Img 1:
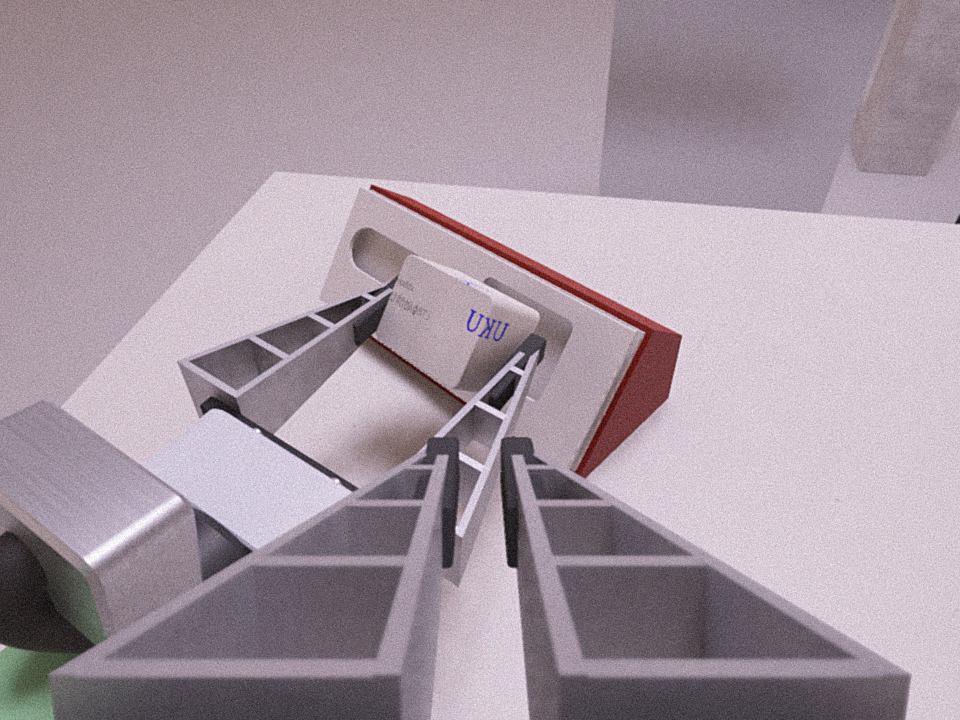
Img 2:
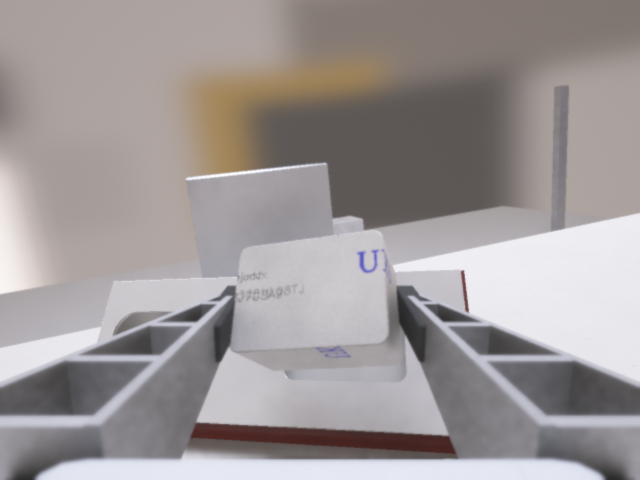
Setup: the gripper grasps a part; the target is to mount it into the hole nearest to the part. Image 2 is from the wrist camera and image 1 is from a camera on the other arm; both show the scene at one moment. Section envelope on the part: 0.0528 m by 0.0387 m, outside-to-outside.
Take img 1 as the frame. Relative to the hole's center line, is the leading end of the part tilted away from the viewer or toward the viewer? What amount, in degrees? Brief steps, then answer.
Leading end at (479, 331)
30 mm back along its center line: (432, 319)
If it were straight, that would be at (435, 326)
The difference has a component of 3.4 px away from the viewer
At about 1.94 px/mm, that's 3.4 / 1.94 = 1.8 mm
Its rear end leans asin(1.8 / 30) = 3° that way, so its leading end points toward the viewer
So: 3° toward
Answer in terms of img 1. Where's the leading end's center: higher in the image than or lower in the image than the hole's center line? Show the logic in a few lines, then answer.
Leading end at (479, 331), hole at (511, 337)
Gap along the axis ≈ 25.9 mm
Pushed straight in, it lands at (511, 335)
Its miss has a component of 2.0 px toward the top of the picture
Scale that way ≈ 2.15 px/mm
Offset = 2.0 / 2.15 = 0.9 mm
So: higher
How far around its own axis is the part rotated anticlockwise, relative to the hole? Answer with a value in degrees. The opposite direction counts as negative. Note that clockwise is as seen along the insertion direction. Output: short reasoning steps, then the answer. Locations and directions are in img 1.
Across its leading end, its midline runs from (461, 371) to (497, 290)
Matched to the hole, that would run from (460, 370) to (498, 291)
So it's rolled about 2° anticlockwise
So: 2
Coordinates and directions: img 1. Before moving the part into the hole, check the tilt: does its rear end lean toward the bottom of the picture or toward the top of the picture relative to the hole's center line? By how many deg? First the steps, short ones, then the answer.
Leading end at (479, 331)
30 mm back along its center line: (432, 319)
If it were straight, that would be at (435, 326)
The difference has a component of 6.7 px toward the top of the picture
At about 2.52 px/mm, that's 6.7 / 2.52 = 2.7 mm
Its rear end leans asin(2.7 / 30) = 5° that way, so its leading end points toward the bottom of the picture
So: 5° up
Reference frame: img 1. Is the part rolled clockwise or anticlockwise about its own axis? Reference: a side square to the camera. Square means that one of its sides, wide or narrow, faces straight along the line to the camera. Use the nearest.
clockwise
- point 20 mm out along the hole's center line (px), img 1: (486, 334)
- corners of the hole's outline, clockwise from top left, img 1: (486, 274), (576, 323), (537, 404), (453, 349)
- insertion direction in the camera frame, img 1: [0.58, 0.03, 0.81]
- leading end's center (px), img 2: (332, 318)
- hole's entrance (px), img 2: (343, 333)
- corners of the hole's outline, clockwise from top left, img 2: (289, 292), (402, 289), (407, 382), (282, 379)
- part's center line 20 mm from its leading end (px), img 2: (316, 301)
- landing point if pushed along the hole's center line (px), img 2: (343, 331)
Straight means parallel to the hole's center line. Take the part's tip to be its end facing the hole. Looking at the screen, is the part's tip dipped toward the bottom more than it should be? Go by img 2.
Yes
